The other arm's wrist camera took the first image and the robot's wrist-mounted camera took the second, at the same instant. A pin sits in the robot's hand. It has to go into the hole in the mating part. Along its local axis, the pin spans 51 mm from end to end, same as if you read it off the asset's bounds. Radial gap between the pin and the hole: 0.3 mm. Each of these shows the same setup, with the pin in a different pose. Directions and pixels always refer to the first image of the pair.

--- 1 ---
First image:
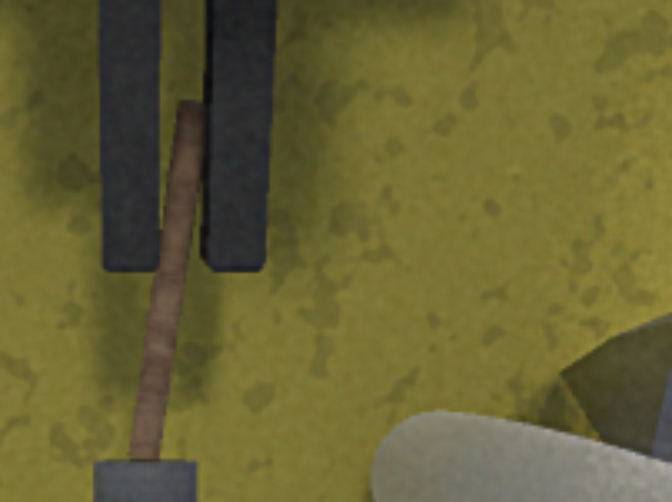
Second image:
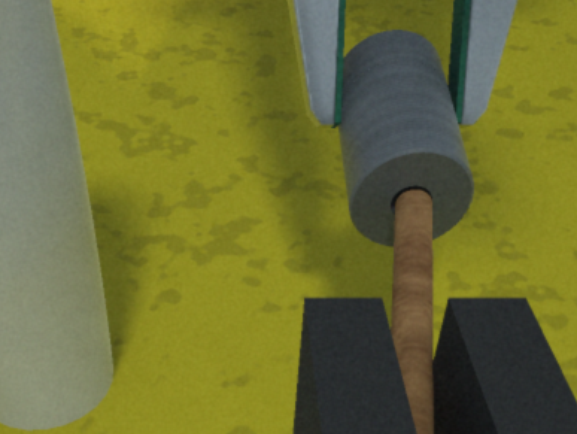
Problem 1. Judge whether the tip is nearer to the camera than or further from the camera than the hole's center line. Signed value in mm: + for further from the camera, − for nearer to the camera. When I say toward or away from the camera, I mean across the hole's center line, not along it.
-0.1

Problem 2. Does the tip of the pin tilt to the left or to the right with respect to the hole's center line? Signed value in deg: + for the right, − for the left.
-8

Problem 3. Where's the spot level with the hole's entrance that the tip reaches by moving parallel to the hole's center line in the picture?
(143, 460)

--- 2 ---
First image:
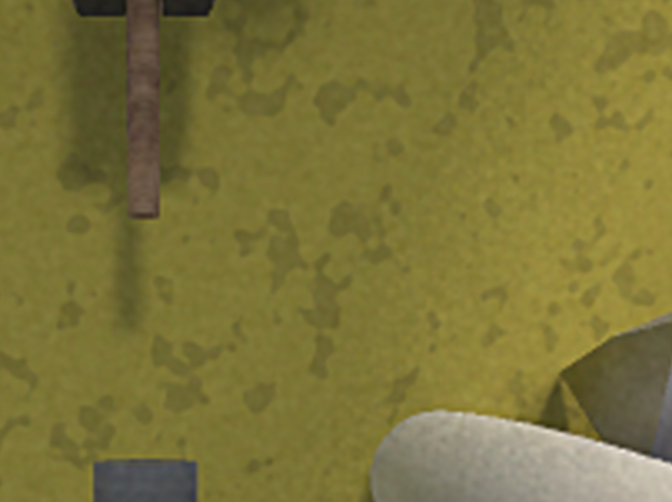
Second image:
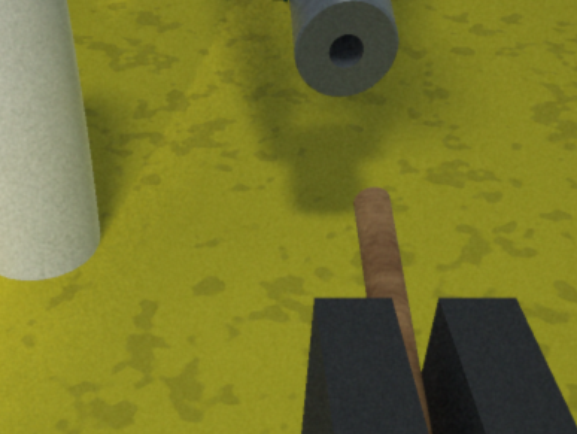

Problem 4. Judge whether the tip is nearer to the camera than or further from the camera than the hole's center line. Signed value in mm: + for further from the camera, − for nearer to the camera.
0.0

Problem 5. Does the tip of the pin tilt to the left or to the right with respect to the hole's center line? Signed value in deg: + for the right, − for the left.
0

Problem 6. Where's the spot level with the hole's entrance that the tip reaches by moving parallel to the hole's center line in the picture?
(143, 460)

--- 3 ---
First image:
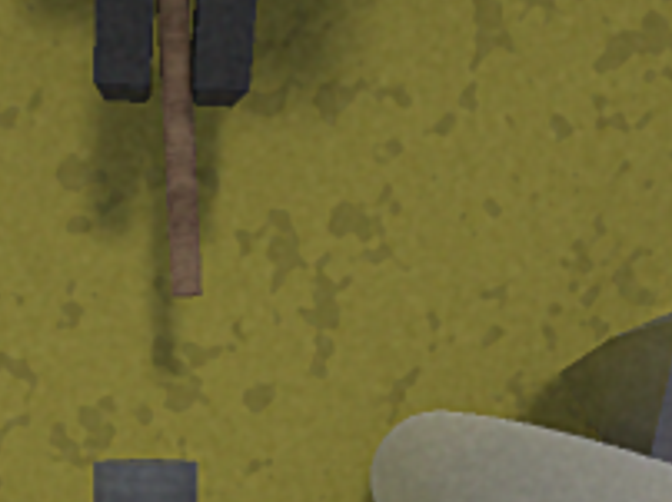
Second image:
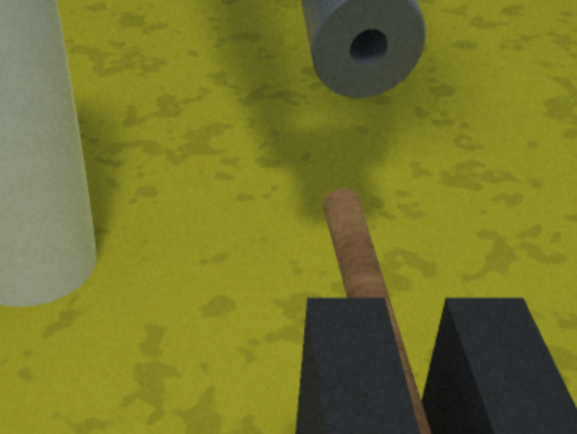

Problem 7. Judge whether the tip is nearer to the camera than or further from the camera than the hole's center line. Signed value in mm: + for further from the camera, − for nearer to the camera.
6.6

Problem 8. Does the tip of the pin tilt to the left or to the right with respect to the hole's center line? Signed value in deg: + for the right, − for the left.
3

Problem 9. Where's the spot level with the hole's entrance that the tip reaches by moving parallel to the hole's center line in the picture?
(185, 458)
